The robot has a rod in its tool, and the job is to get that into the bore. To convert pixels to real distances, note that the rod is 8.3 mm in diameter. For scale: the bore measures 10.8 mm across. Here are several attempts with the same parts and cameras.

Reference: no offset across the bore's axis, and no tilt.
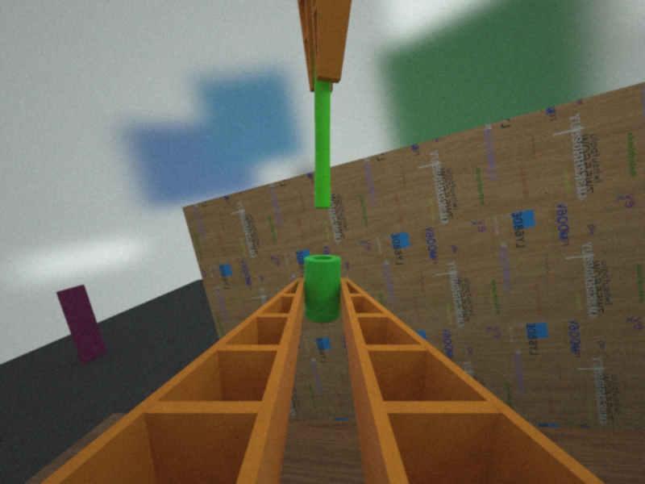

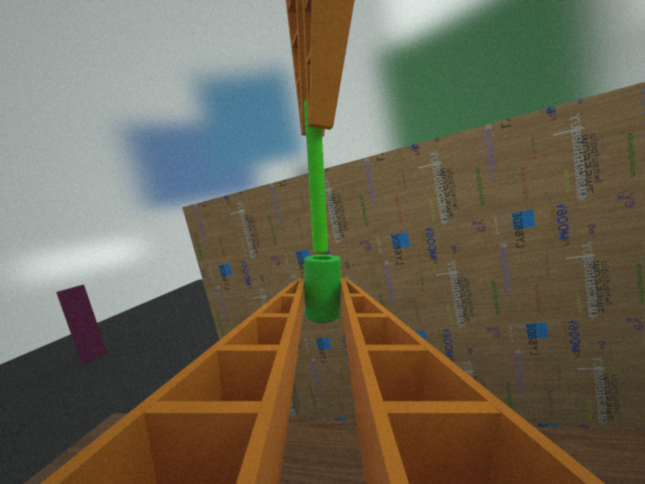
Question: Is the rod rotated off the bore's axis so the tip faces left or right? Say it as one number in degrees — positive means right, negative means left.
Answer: 3
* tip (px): (320, 252)
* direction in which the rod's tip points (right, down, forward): [0.05, 0.98, 0.21]

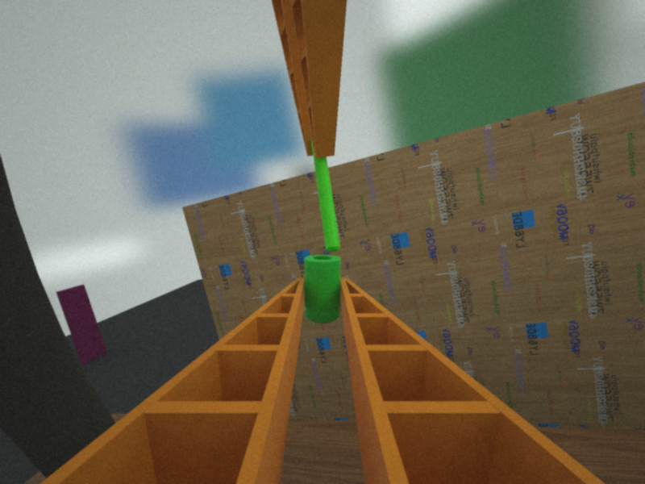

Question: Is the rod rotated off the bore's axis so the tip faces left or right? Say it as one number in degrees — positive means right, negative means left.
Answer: 8
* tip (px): (333, 250)
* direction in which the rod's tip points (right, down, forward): [0.13, 0.95, -0.29]

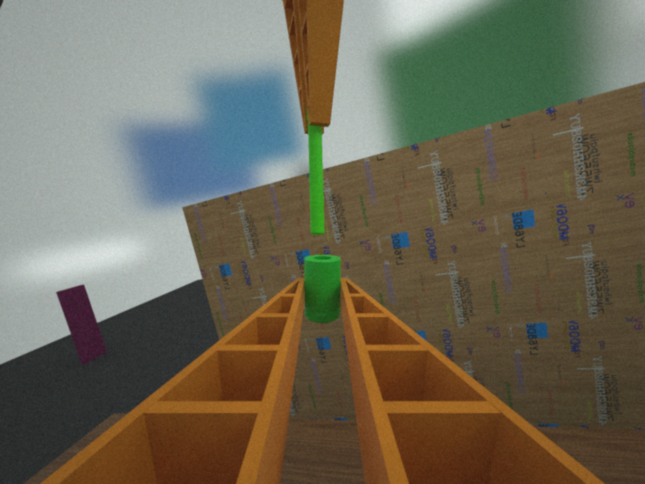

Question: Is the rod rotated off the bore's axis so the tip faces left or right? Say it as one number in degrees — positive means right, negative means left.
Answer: 1
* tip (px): (317, 234)
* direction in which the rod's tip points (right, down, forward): [0.02, 1.00, 0.03]

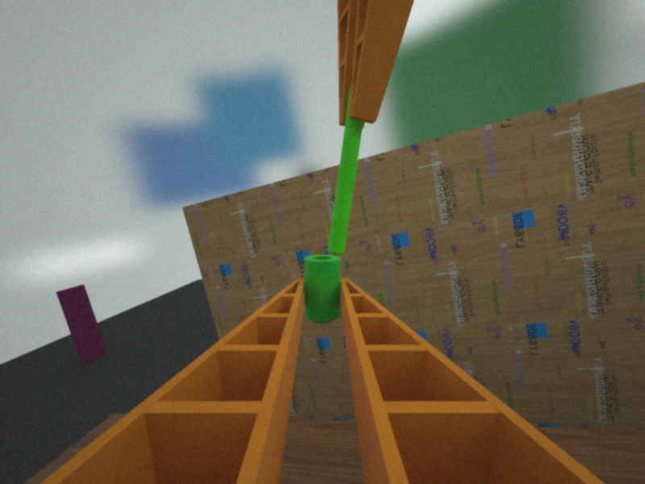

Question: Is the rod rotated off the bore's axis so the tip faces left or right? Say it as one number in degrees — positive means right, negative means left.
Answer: -7
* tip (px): (335, 253)
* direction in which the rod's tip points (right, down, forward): [-0.13, 0.98, 0.17]

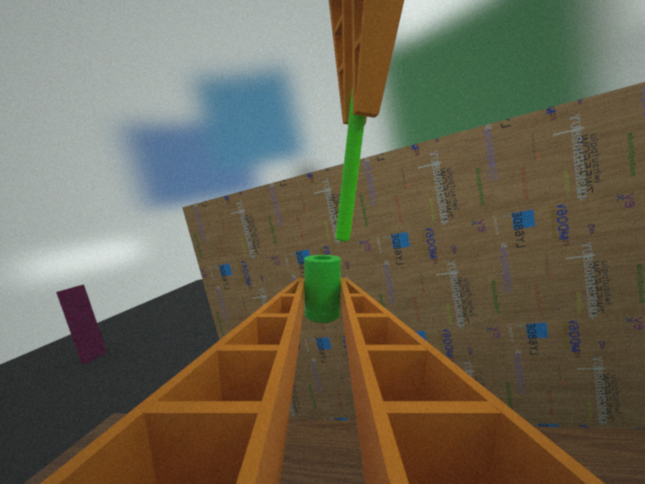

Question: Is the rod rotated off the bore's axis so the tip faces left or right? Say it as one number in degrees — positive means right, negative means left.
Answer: -6
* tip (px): (342, 240)
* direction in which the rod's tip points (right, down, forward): [-0.10, 0.96, 0.26]

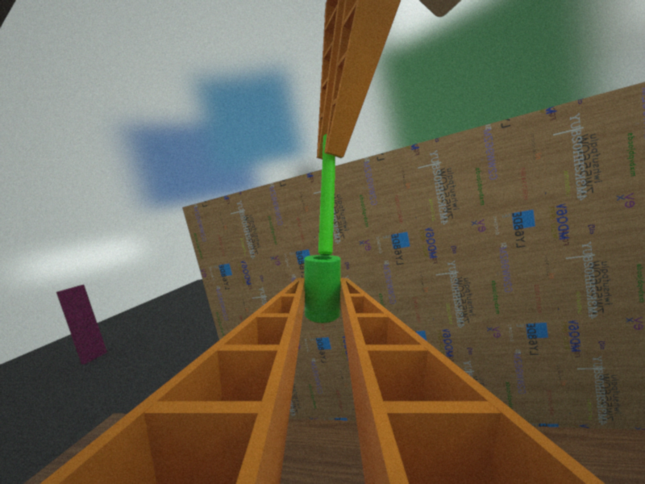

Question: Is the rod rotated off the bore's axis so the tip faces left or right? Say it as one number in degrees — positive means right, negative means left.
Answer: -2
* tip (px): (325, 254)
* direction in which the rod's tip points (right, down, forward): [-0.04, 0.97, -0.23]

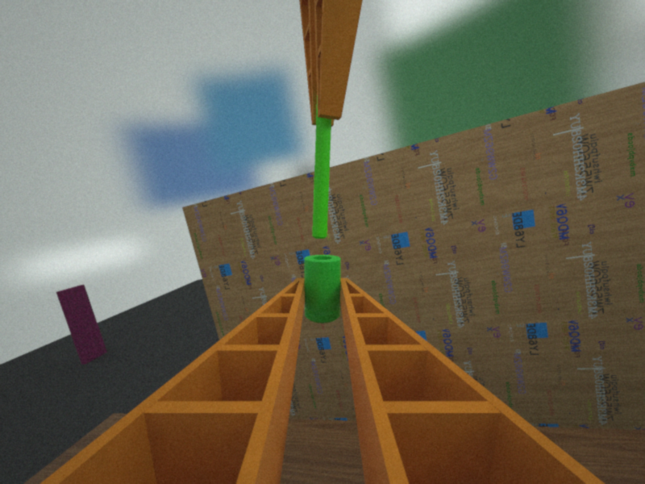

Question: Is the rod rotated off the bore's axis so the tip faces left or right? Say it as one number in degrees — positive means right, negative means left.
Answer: -2
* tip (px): (319, 238)
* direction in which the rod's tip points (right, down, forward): [-0.04, 0.99, 0.12]
